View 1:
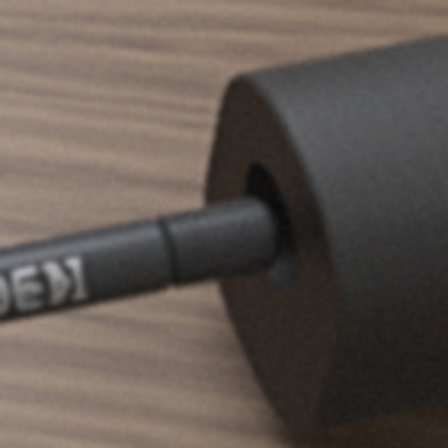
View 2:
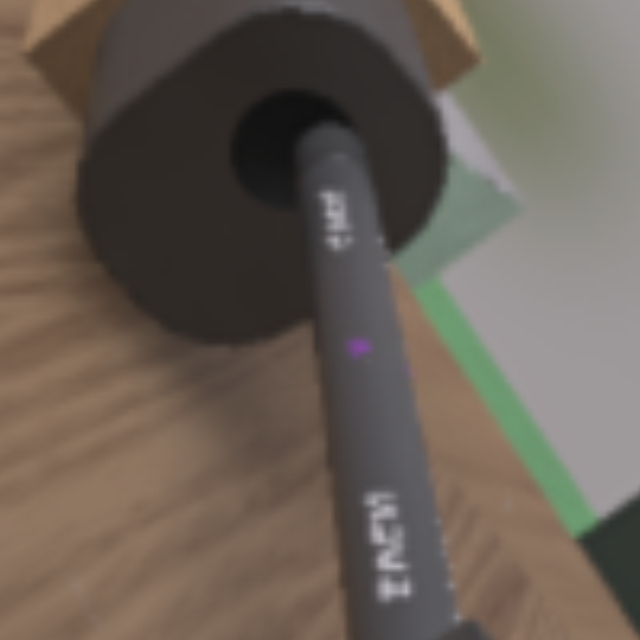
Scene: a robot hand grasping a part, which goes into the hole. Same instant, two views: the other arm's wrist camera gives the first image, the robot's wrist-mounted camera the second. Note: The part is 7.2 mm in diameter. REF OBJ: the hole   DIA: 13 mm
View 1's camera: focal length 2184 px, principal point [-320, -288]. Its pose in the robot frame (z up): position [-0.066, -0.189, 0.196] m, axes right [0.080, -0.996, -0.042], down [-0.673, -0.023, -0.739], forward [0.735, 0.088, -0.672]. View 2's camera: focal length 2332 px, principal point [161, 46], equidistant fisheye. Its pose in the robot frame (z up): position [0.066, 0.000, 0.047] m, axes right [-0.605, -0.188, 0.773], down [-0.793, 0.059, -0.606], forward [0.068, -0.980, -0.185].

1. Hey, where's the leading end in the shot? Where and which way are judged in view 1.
[269, 232]
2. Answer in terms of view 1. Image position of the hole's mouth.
[270, 225]
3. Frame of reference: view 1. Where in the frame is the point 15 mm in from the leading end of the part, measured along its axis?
[125, 260]
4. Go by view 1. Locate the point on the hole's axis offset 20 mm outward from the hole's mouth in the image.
[80, 263]
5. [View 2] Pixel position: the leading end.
[328, 156]
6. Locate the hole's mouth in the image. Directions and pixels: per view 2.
[294, 151]
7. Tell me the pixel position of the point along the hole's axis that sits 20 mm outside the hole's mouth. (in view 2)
[302, 219]
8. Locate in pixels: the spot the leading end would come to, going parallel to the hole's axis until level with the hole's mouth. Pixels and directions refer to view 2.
[328, 152]
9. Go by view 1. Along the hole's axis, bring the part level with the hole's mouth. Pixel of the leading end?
[282, 229]
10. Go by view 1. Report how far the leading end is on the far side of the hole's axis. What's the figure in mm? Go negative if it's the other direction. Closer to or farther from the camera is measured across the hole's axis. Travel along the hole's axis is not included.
-3.3
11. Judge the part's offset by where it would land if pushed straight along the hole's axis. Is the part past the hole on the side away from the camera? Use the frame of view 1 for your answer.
No
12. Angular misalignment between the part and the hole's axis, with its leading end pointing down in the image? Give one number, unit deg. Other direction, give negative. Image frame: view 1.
0
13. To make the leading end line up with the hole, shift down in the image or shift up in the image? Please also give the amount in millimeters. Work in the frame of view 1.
0.6 mm up
